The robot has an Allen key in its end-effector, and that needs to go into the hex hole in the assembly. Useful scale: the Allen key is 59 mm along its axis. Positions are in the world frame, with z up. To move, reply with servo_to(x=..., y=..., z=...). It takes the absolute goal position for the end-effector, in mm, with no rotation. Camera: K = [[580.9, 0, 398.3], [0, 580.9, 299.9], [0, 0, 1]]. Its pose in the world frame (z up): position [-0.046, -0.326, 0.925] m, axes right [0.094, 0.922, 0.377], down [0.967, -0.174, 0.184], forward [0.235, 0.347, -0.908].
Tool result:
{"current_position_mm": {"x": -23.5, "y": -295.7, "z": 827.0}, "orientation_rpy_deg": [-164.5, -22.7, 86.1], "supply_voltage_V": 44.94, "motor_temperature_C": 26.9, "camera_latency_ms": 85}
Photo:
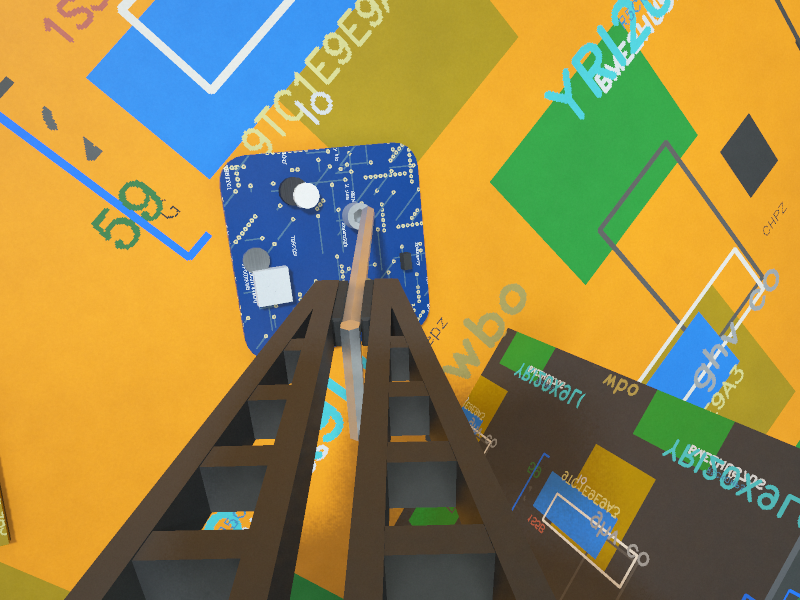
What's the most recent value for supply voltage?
44.94 V
